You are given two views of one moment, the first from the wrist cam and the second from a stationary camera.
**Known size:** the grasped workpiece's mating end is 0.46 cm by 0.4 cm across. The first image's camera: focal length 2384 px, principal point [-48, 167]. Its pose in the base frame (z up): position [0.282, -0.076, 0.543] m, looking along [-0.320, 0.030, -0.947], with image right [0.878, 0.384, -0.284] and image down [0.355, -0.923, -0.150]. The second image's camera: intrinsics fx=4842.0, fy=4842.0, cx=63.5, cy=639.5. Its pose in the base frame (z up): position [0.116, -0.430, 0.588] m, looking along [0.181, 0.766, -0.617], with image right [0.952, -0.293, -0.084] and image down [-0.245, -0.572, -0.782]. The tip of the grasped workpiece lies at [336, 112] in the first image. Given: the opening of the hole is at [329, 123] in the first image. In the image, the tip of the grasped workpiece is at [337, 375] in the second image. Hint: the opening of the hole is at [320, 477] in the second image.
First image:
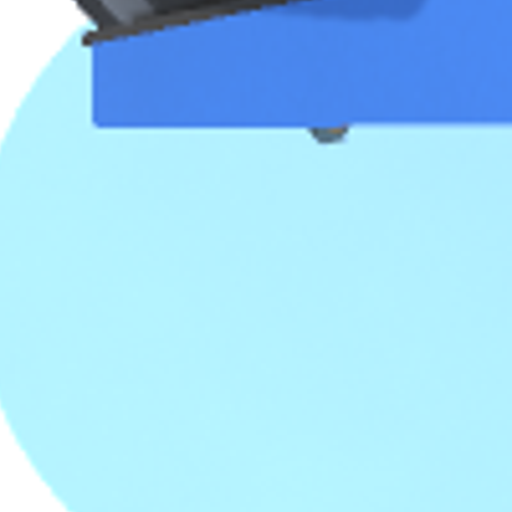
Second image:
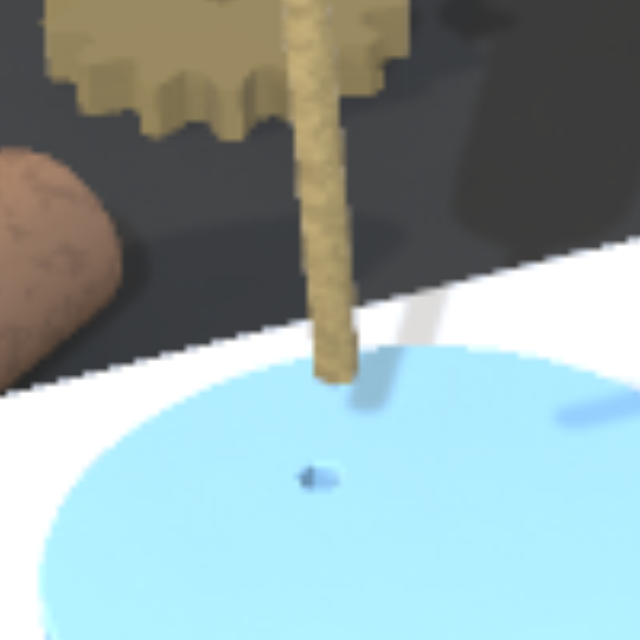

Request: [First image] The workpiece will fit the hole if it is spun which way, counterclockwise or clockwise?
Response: clockwise
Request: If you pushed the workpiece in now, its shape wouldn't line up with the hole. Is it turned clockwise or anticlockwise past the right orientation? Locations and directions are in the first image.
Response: It's turned anticlockwise past it.
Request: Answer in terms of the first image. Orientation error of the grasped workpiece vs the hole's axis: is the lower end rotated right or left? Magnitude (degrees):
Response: Unclear from this view: probably between 9° left and 33° right. I'd look again from closer, or from another side.
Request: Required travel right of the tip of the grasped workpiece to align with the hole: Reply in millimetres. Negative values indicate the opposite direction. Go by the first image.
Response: -2.2
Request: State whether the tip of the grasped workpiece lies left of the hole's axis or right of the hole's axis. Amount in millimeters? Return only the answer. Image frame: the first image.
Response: 2.2 mm right
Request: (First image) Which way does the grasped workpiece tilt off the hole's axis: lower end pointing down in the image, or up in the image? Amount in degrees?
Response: Can't tell exactly from this view: somewhere between 17° up and 24° down. I'd look again from closer, or from another side.
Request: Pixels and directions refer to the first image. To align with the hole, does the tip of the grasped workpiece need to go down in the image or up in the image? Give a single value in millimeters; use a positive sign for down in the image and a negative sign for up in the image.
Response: -1.0
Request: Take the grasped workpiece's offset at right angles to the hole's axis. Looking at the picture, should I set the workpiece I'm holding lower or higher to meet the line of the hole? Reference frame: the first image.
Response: higher
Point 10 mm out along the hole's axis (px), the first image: [316, 106]
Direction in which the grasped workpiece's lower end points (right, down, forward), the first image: [0.28, 0.18, 0.94]
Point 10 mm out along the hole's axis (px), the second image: [315, 397]
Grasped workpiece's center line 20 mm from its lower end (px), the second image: [323, 206]
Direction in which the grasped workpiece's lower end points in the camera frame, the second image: [0.10, 0.80, 0.59]
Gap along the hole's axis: 12.0 mm
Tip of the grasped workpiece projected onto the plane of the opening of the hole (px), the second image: [343, 471]
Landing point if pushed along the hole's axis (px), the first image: [351, 131]
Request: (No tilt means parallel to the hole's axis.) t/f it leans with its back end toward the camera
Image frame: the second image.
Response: false
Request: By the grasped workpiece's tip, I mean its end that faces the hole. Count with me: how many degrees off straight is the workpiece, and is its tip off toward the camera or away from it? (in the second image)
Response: 2 degrees, toward the camera.
